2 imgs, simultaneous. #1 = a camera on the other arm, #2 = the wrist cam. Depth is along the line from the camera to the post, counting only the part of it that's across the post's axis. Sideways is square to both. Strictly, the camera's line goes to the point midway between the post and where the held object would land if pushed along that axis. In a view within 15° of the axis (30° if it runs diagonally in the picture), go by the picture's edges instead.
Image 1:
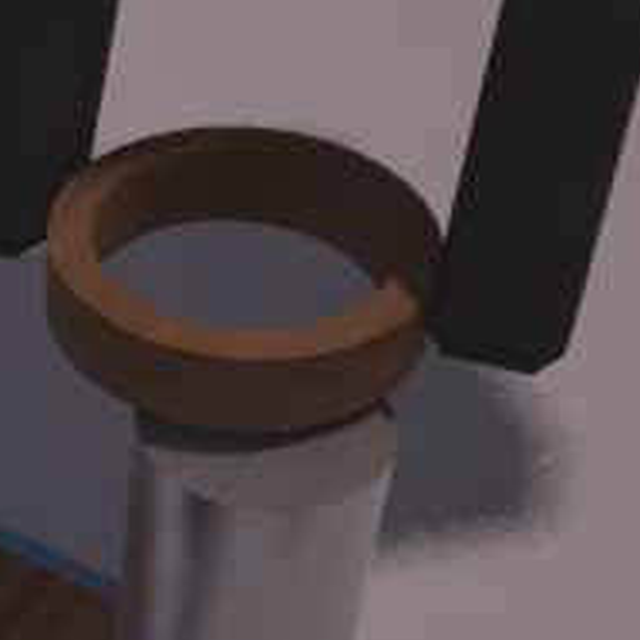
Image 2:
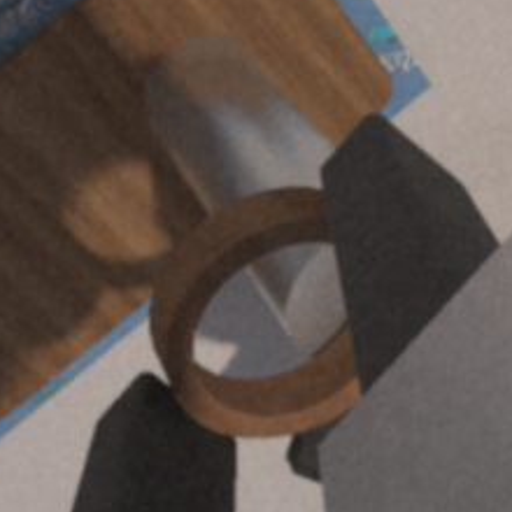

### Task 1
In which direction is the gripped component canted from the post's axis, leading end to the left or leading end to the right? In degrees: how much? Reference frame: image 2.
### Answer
Right, 1.5 deg
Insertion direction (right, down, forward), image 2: [-0.38, -0.43, 0.82]
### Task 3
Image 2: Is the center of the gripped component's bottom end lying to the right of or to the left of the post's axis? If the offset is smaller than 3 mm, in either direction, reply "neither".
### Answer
Left
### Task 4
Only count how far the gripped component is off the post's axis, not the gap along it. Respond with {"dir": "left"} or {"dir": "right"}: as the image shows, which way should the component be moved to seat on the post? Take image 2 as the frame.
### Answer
{"dir": "right"}
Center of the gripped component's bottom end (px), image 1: (234, 308)
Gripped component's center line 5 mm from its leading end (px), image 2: (286, 321)
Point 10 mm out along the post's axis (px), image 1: (281, 316)
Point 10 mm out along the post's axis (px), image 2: (397, 345)
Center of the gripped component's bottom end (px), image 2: (271, 296)
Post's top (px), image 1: (265, 420)
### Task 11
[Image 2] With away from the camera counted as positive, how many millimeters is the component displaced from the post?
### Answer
-8.7 mm
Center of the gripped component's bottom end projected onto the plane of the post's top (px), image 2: (269, 293)
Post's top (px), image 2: (359, 296)
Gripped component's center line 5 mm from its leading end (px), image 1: (240, 255)
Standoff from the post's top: 0.6 mm
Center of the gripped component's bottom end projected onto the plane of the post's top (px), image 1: (234, 314)
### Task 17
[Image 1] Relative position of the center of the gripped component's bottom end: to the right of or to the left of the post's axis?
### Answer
Left
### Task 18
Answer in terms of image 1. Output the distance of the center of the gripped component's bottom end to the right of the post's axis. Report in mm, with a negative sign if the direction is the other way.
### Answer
-3.4
